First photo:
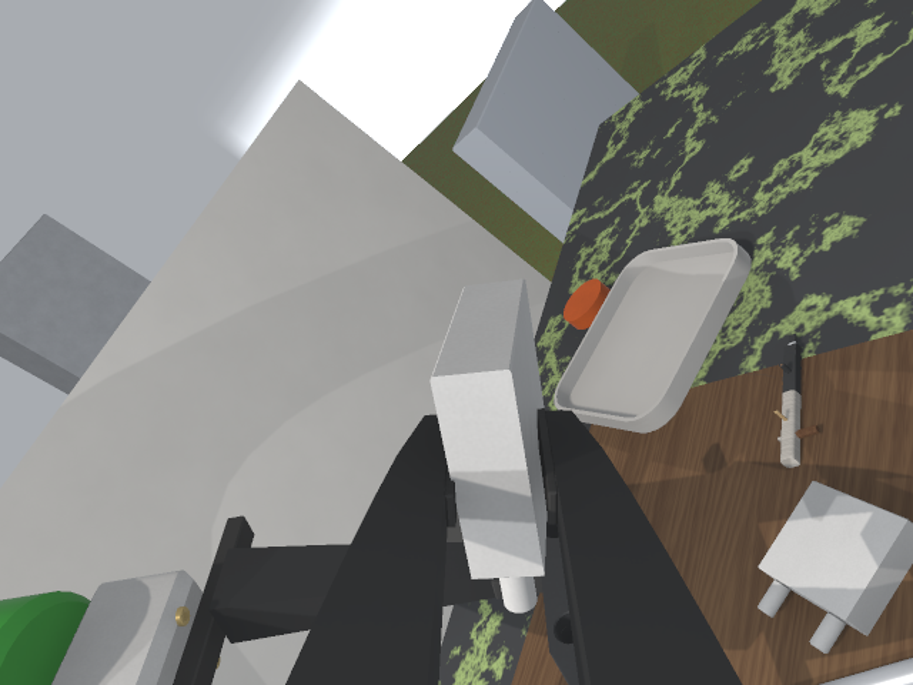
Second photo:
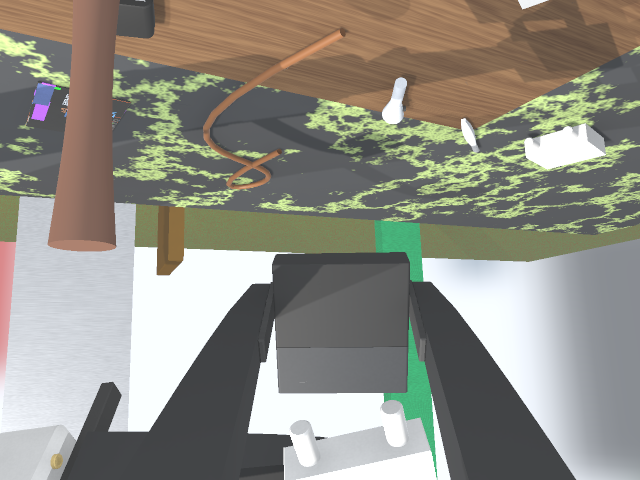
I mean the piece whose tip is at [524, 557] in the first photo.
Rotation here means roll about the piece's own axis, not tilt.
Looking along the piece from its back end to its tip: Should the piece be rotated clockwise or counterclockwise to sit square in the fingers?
counterclockwise

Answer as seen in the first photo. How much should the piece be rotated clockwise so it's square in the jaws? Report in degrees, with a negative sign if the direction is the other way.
-6

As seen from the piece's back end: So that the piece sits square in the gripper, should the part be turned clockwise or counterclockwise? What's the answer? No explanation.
counterclockwise
